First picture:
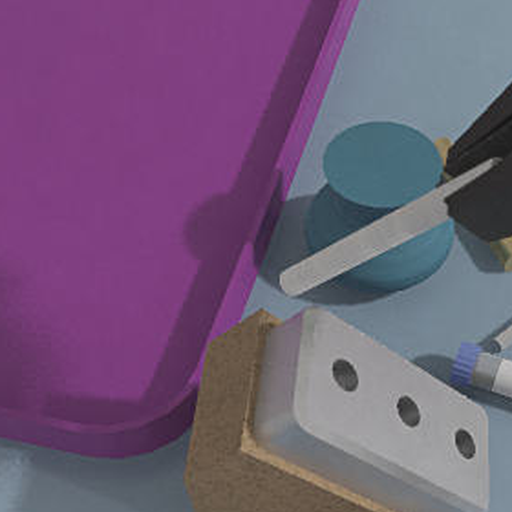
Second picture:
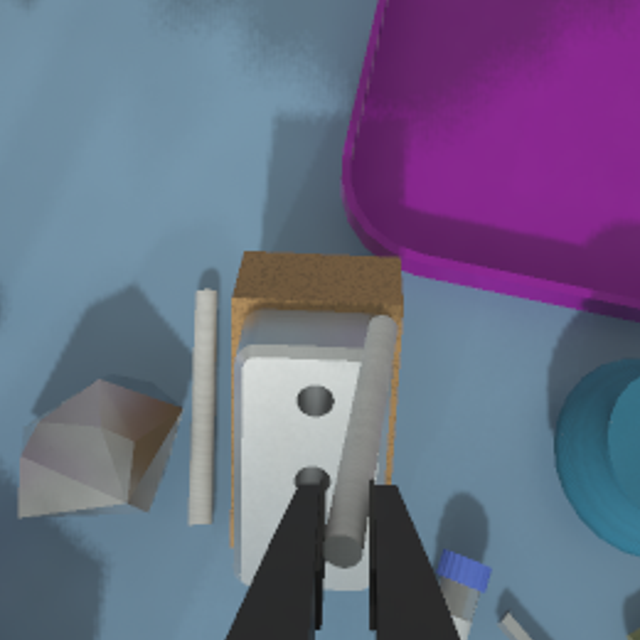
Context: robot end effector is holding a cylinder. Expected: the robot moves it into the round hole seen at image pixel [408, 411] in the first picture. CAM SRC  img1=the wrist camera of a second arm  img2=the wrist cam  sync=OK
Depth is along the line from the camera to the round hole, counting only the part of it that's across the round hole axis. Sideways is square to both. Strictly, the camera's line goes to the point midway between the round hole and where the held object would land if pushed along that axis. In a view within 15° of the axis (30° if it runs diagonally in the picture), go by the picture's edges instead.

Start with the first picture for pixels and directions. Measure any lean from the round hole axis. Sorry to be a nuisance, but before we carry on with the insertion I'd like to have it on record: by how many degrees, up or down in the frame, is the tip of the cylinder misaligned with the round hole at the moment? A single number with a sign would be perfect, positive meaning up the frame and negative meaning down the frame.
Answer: +5°

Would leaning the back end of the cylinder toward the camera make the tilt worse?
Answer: Yes

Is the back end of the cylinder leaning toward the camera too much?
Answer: Yes

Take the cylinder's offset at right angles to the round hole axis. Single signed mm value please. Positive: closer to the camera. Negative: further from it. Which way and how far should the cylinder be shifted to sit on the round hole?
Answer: -19

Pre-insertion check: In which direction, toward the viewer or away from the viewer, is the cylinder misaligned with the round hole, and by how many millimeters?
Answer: Toward the viewer, 19 mm

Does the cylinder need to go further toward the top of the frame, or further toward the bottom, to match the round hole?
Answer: Further toward the bottom

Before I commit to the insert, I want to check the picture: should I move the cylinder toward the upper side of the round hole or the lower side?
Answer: Move it toward the lower side in the picture.
